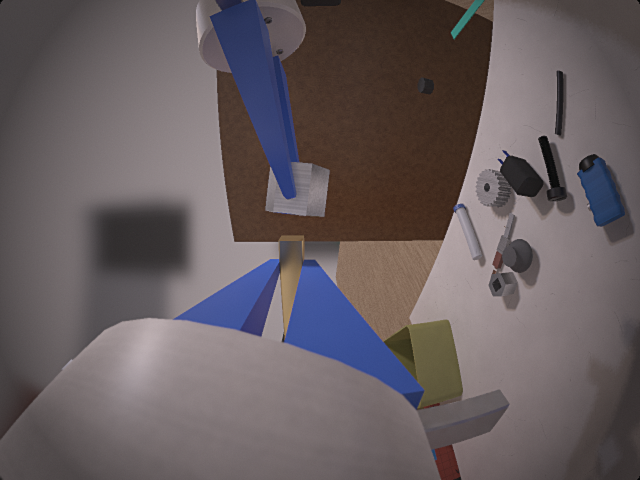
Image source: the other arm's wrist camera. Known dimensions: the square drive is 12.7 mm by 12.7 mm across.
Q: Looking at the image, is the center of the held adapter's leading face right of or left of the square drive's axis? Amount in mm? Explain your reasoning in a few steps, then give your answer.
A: Leading end at (294,213), square drive at (291,238)
Gap along the axis ≈ 13.2 mm
Pushed straight on, it lands at (294,238)
Its miss has a component of 3.0 px right
Scale that way ≈ 1.88 px/mm
Offset = 3.0 / 1.88 = 1.6 mm
Final answer: right, 1.6 mm

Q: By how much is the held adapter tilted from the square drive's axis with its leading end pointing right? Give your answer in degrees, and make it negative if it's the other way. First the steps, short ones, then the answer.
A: Leading end at (294,213)
20 mm back along its center line: (298,175)
If it were straight, that would be at (293,174)
The difference has a component of 5.0 px right
At about 1.95 px/mm, that's 5.0 / 1.95 = 2.6 mm
Its back end leans asin(2.6 / 20) = 7° that way, so its leading end points left
Final answer: -7

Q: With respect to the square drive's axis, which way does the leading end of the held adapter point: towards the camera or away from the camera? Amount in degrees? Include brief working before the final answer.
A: If it were straight, the held adapter would be seen about 82° from end-on
It's seen about 88° from end-on
Its back end leans 88 - 82 = 6° away from the camera, so its leading end points towards the camera
Final answer: towards, 6°
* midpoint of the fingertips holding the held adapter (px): (296,199)
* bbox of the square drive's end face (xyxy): [277, 235, 304, 240]
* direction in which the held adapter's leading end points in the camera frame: [-0.12, 0.98, 0.13]
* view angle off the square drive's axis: 77°
